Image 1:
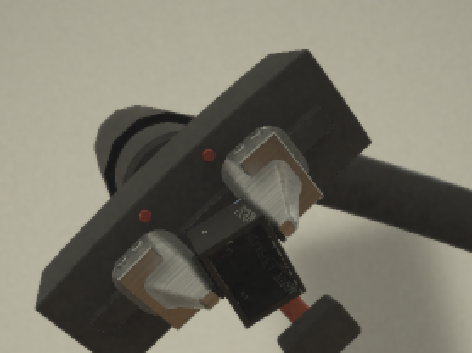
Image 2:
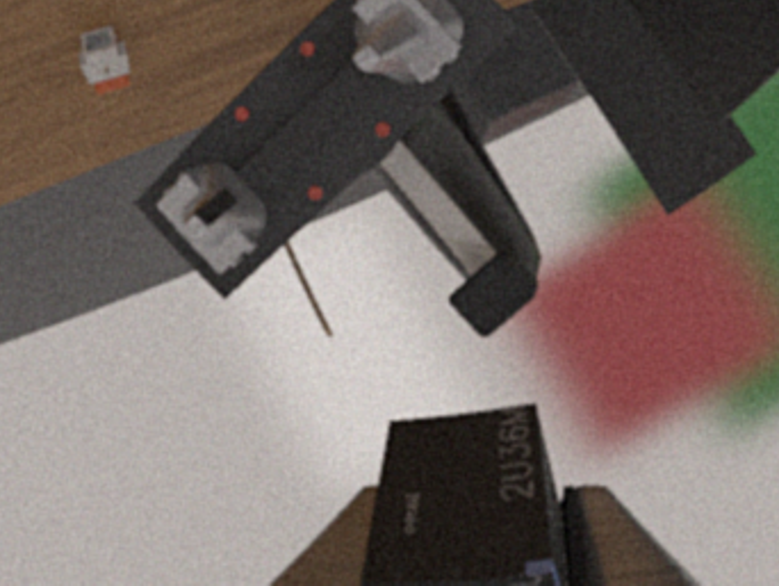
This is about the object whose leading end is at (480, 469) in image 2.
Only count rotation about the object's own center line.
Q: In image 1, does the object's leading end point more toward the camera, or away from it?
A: Toward
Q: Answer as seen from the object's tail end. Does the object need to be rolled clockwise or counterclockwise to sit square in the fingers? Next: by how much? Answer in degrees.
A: 11° clockwise
